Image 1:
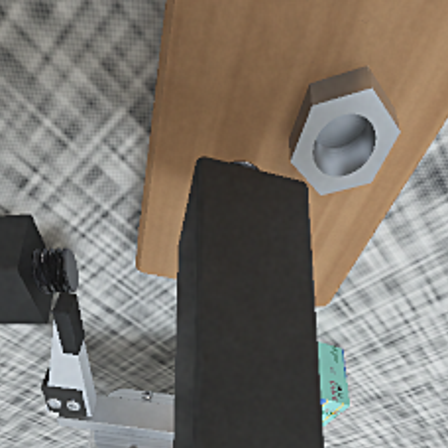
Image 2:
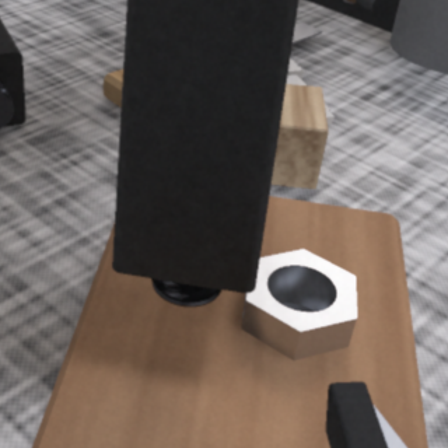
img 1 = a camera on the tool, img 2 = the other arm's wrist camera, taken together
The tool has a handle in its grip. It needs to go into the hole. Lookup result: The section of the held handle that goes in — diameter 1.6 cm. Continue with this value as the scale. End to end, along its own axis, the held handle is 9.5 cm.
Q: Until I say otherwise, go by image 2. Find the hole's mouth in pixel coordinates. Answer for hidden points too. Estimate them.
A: [302, 287]
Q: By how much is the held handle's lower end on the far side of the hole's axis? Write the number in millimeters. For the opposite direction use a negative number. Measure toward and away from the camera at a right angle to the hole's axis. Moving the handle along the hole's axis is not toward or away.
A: -13.8
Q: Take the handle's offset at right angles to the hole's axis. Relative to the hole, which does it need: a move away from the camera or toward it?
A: away
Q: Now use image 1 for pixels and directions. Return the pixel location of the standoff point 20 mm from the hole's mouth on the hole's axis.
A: [351, 198]
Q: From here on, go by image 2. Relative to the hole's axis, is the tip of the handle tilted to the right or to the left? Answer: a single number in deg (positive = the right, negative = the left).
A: 0
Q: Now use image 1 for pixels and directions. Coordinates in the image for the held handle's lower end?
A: [238, 187]
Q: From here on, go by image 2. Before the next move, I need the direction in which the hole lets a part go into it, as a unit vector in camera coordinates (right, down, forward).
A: [-0.05, 0.80, 0.60]
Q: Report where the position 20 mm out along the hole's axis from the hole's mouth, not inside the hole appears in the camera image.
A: [317, 219]
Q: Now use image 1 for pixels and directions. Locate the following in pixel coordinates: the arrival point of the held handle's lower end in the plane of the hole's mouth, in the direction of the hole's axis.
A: [237, 170]
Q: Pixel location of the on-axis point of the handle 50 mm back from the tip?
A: [240, 333]
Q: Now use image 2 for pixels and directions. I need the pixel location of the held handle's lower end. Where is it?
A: [187, 284]
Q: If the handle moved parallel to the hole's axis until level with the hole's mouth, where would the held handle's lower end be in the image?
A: [184, 308]
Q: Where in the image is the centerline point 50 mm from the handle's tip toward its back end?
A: [208, 75]
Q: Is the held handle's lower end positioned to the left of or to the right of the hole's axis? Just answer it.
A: left
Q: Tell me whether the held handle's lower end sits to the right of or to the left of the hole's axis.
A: left
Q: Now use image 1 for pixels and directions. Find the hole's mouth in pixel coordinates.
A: [343, 147]
